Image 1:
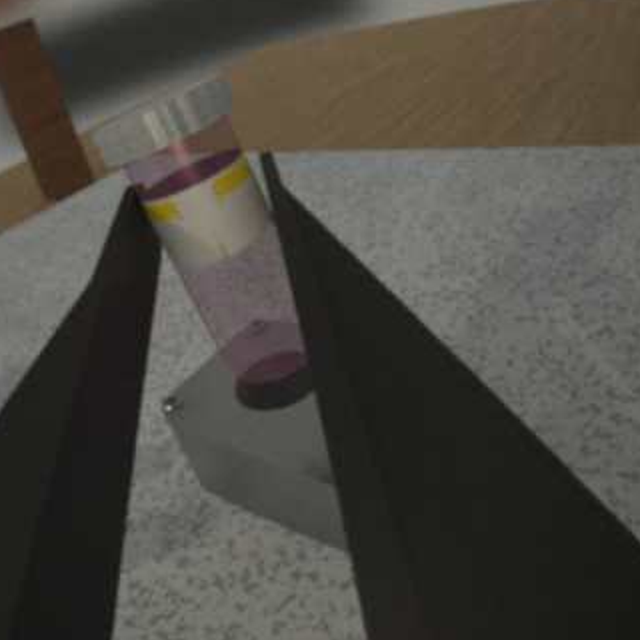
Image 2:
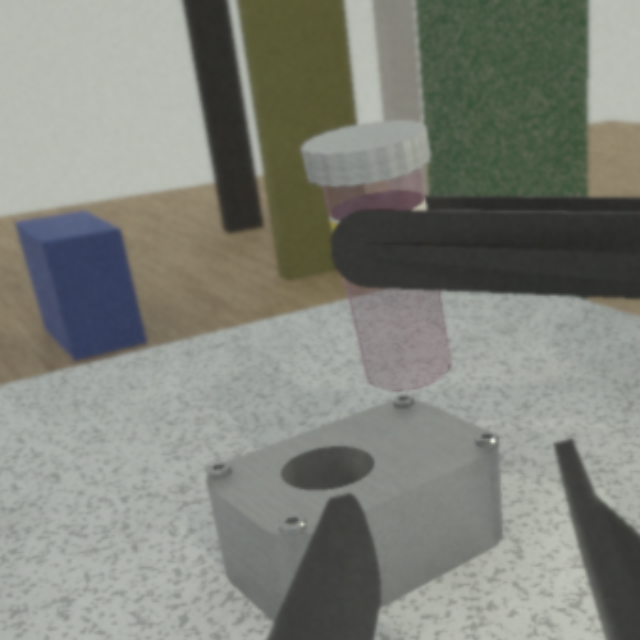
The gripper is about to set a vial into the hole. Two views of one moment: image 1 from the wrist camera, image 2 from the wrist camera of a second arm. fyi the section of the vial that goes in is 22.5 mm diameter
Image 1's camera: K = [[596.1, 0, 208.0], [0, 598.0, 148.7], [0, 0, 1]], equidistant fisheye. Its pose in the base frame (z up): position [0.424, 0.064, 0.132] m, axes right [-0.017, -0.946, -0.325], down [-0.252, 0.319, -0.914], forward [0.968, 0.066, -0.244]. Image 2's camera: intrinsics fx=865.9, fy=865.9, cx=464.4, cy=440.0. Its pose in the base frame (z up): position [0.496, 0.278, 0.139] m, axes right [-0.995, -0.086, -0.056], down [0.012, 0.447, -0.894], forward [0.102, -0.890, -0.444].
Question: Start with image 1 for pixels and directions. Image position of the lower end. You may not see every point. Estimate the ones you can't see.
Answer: [277, 352]
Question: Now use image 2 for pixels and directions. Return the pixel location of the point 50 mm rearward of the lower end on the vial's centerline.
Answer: [371, 179]
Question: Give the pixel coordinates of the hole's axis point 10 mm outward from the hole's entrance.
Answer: [323, 434]
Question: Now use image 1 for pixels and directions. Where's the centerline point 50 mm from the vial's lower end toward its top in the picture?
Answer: [177, 146]
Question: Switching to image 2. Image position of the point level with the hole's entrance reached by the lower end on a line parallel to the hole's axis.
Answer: [417, 459]
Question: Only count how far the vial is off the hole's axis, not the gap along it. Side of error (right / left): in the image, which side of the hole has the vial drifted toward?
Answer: Right
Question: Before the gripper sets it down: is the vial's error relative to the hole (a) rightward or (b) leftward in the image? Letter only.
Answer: a
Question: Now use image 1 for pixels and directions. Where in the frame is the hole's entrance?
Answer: [278, 379]
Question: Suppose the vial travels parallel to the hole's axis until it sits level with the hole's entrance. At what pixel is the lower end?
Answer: [306, 431]
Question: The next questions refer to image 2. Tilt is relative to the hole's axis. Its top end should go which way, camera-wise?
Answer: Away from the camera.
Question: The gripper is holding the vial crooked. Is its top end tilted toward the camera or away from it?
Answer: toward
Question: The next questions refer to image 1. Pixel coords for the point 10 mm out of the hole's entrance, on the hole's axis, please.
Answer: [268, 351]
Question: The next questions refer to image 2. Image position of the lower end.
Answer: [409, 371]
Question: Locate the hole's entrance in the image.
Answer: [327, 467]
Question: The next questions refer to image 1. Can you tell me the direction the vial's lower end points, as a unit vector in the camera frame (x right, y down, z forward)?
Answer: [0.42, 0.89, 0.16]
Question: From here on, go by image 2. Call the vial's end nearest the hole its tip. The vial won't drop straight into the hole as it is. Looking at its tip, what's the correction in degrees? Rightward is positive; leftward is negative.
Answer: -6°
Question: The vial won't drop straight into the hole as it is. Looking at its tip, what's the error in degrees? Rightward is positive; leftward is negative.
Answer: +6°
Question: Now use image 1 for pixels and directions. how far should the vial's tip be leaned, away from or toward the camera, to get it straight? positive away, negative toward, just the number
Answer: +5°
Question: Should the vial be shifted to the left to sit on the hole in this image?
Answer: Yes
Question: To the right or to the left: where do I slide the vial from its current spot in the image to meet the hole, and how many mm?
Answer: To the left, 2.1 mm
